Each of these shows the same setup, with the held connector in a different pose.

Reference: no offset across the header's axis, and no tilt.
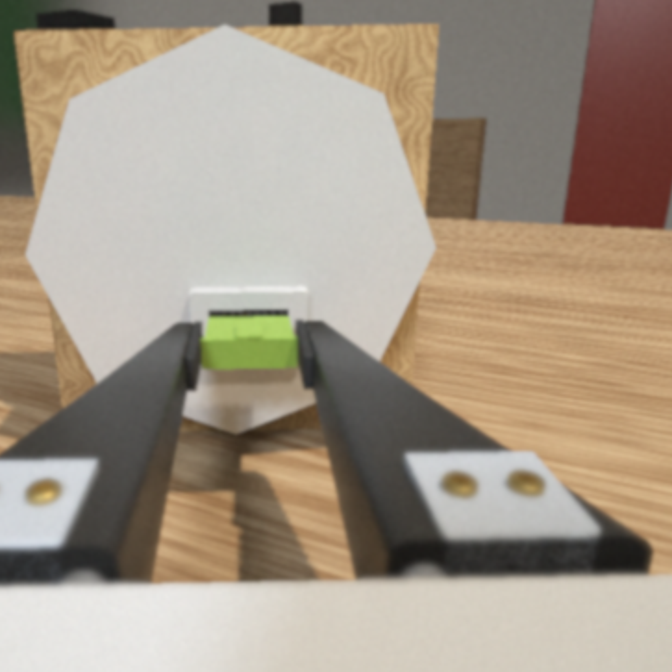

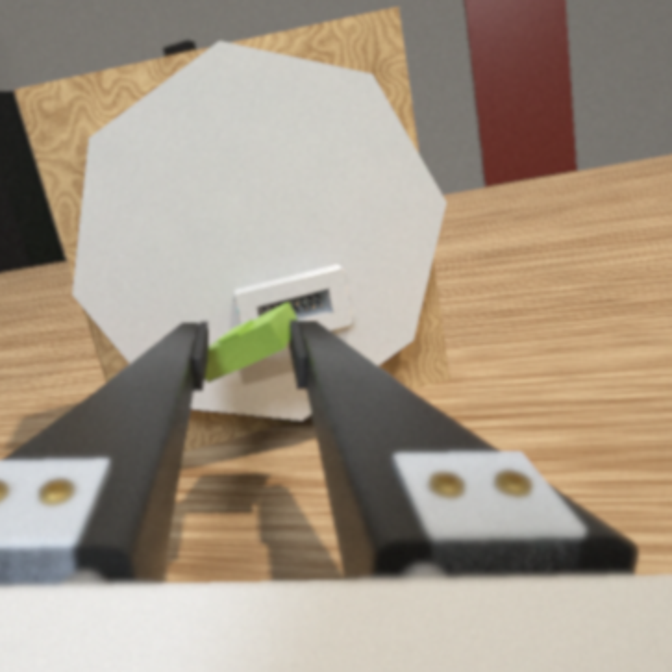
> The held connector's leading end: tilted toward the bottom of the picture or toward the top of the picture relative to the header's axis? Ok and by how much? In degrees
3 deg up
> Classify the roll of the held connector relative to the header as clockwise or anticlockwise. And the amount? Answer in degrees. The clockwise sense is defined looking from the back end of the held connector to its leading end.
18 deg anticlockwise
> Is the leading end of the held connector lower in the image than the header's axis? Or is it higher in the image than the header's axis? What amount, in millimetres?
1.9 mm lower
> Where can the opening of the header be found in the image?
(295, 309)

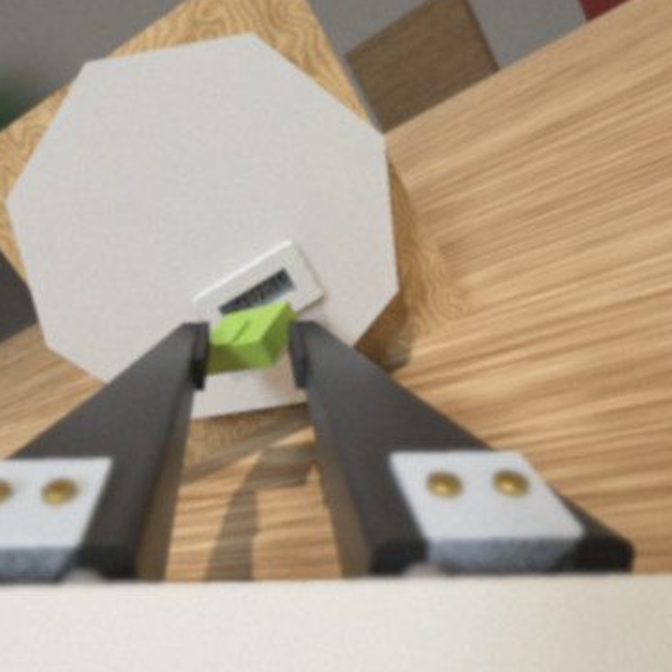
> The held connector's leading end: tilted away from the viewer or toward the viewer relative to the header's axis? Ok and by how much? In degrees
18 deg toward
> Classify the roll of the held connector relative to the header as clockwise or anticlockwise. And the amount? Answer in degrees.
5 deg clockwise
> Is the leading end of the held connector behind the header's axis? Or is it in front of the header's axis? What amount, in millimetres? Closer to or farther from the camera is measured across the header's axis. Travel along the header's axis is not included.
2.4 mm behind
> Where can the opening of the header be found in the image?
(257, 298)

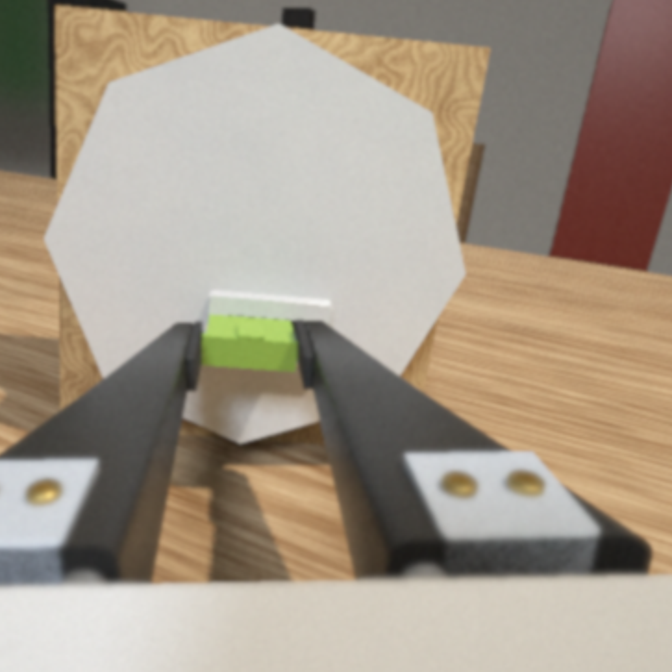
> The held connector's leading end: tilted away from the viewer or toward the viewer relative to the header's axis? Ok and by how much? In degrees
0 deg
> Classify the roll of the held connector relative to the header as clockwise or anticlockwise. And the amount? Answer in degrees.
0 deg
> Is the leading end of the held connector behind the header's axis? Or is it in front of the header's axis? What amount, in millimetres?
1.1 mm in front
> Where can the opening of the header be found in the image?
(267, 331)
